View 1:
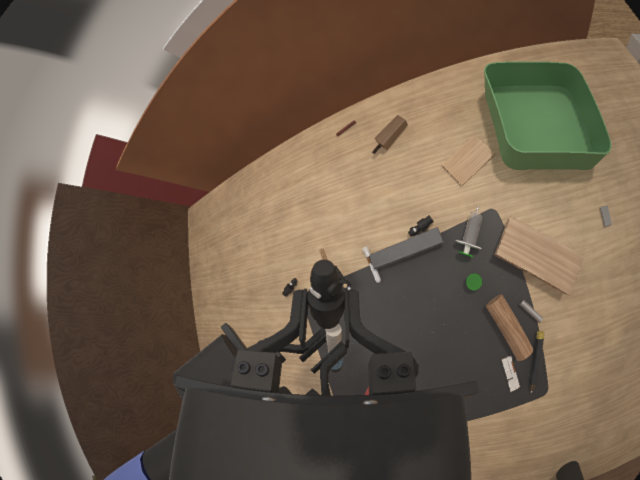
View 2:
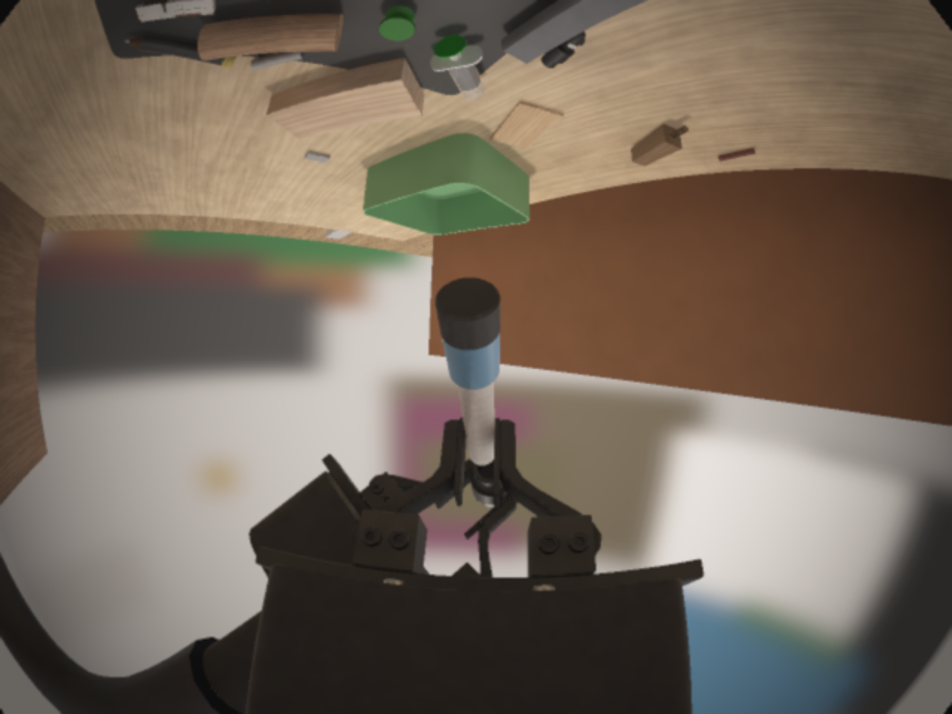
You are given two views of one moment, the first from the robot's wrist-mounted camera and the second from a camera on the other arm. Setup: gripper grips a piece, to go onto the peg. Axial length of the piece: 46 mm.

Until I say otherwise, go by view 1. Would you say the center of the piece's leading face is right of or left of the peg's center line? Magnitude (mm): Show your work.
Leading end at (327, 318), peg at (333, 329)
Gap along the axis ≈ 12.0 mm
Pushed straight on, it lands at (328, 327)
Its miss has a component of 4.7 px left
Scale that way ≈ 1.63 px/mm
Offset = 4.7 / 1.63 = 2.9 mm
So: 2.9 mm left
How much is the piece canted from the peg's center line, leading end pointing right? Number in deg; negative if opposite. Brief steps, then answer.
Leading end at (327, 318)
30 mm back along its center line: (325, 289)
If it were straight, that would be at (325, 289)
The difference has a component of 0.0 px right
At about 2.1 px/mm, that's 0.0 / 2.1 = 0.0 mm
Its tail end leans asin(0.0 / 30) = 0° that way
So: 0
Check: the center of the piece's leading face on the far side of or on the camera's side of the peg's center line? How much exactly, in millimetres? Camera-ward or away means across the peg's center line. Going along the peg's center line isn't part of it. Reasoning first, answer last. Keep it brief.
View 1: leading end at (327, 318), peg at (333, 329)
View 2: leading end at (490, 467), peg at (482, 453)
Let g be the gap along the axis, d the offset away from view 1's camera, and s the offset to the right in view 1
s ≈ -2.9 mm
In view 1 it looks 6.4 mm out along the axis: 0.43 g + 0.9 d + 0.02 s = 6.4
In view 2 it looks 6.3 mm out along the axis: 0.4 g - 0.51 d - 0.76 s = 6.3
Solving: g = 12.0 mm, d = 1.4 mm
So: 1.4 mm to the far side
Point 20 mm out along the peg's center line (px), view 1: (332, 313)
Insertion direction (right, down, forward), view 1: [0.07, 0.70, 0.71]
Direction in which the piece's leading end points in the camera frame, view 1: [0.07, 0.70, 0.71]
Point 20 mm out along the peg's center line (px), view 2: (484, 471)
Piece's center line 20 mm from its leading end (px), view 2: (491, 483)
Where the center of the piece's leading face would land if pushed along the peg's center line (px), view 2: (489, 456)
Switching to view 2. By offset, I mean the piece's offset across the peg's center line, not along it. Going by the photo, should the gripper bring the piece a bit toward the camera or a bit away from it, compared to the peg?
A bit away from the camera, 1.5 mm.
